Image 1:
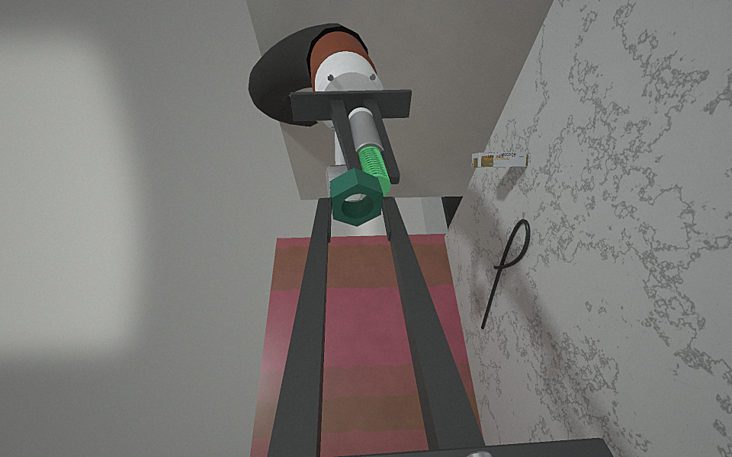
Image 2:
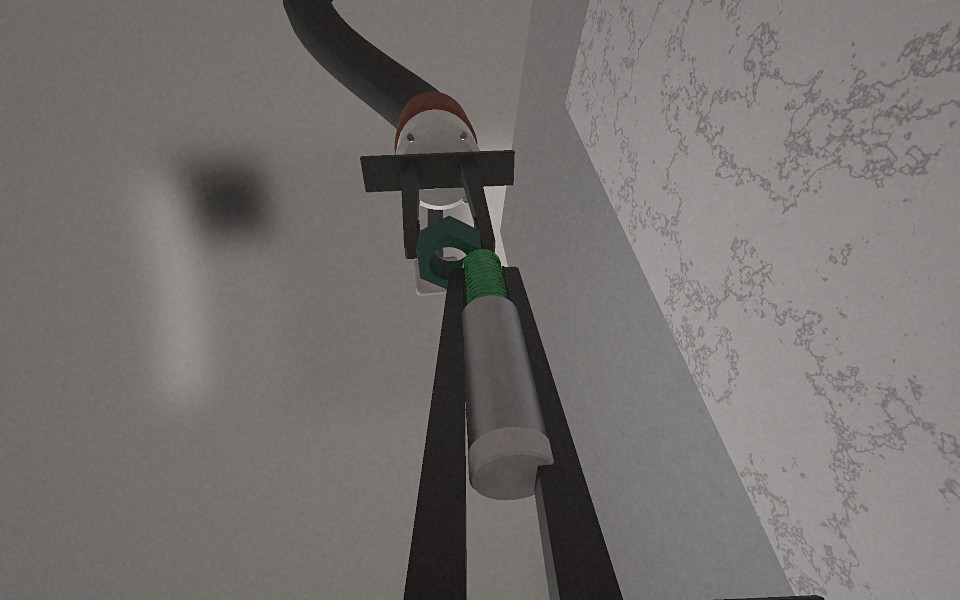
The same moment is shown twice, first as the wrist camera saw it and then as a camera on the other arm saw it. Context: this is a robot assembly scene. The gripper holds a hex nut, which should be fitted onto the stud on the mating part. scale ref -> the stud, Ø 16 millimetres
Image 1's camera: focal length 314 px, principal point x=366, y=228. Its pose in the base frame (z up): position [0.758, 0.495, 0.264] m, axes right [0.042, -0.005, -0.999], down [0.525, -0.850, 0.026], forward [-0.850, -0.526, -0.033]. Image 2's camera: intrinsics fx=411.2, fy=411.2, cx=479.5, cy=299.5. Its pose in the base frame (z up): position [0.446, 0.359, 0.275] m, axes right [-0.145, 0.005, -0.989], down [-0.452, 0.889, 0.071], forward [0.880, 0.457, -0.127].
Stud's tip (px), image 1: x=377, y=187
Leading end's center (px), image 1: x=353, y=190
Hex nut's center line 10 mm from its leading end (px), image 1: x=356, y=202
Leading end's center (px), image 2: x=449, y=264
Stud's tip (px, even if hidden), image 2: x=481, y=265
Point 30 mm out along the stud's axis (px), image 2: x=476, y=230
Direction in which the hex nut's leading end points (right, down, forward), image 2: [0.01, 0.67, -0.75]
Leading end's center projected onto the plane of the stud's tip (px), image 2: x=449, y=266
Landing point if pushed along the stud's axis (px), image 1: x=353, y=188
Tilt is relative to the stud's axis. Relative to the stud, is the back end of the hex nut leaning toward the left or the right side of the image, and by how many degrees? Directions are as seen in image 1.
Toward the right side, 3 degrees
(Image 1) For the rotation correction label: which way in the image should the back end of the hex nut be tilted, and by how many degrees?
Left, 3°
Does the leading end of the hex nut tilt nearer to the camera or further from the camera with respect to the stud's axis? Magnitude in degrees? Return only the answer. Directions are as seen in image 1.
6 degrees nearer
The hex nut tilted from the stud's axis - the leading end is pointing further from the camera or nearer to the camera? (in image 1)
Nearer
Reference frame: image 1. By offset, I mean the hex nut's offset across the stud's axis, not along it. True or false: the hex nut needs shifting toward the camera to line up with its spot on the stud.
False
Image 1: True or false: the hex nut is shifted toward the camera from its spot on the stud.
True
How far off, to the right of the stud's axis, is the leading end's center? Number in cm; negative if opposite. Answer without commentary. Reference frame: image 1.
-1.28
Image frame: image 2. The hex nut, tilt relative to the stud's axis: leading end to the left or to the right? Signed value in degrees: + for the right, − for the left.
-4
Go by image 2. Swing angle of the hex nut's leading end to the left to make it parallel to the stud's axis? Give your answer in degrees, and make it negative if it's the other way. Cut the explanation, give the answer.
-4
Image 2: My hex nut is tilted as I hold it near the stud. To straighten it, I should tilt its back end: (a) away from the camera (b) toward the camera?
a
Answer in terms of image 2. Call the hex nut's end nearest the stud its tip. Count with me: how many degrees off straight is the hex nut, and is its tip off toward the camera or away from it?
5 degrees, away from the camera.
